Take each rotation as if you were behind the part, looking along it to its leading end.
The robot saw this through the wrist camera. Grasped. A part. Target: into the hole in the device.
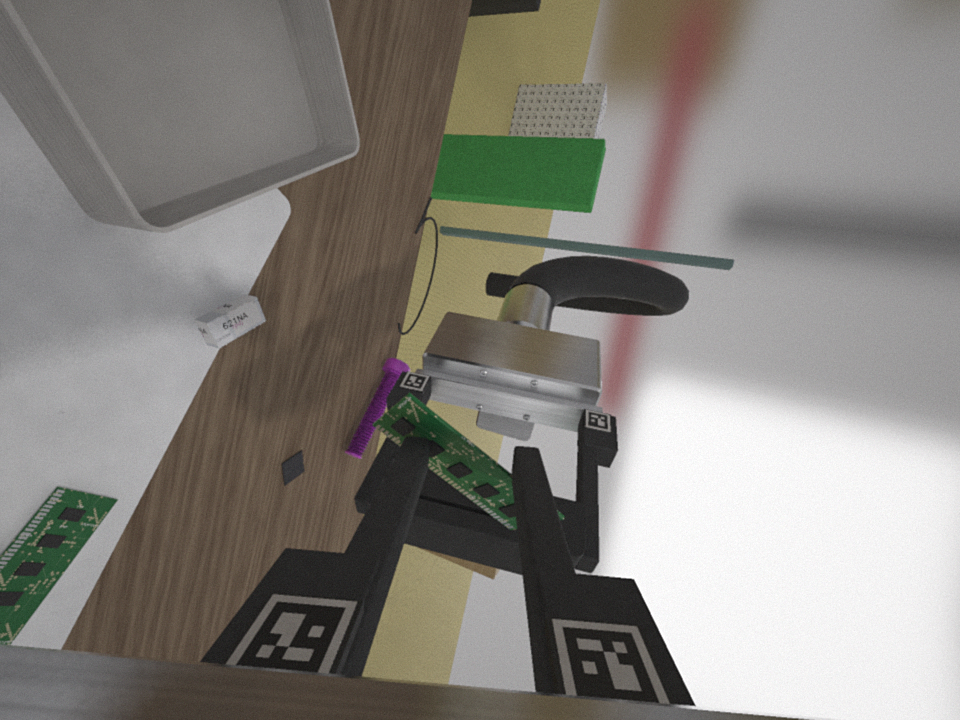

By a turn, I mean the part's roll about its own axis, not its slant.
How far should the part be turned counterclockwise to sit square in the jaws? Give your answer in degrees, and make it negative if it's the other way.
21
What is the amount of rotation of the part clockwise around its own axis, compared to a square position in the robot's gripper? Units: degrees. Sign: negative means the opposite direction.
21
